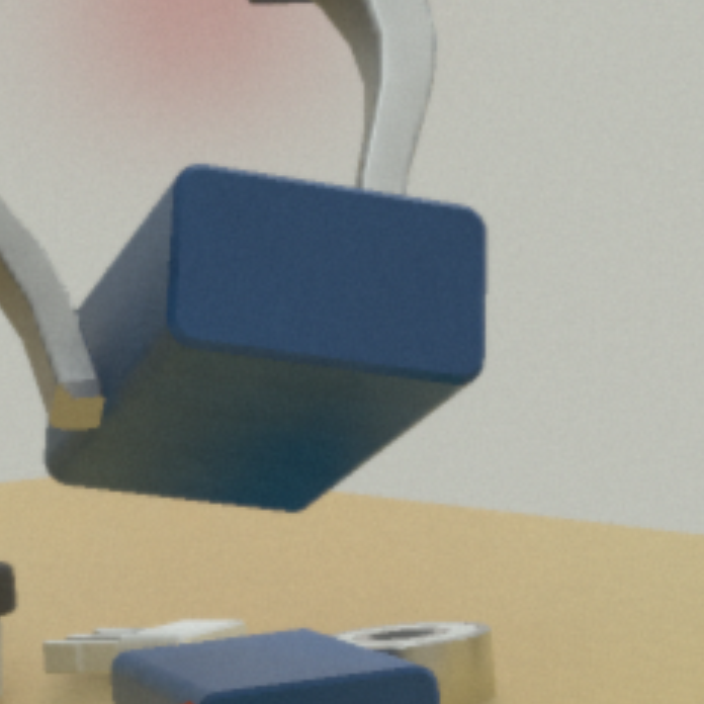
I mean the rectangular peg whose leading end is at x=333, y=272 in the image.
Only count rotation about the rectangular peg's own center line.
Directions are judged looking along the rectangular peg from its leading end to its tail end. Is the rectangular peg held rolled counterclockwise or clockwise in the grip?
clockwise

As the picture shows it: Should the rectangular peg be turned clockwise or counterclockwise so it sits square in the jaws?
counterclockwise
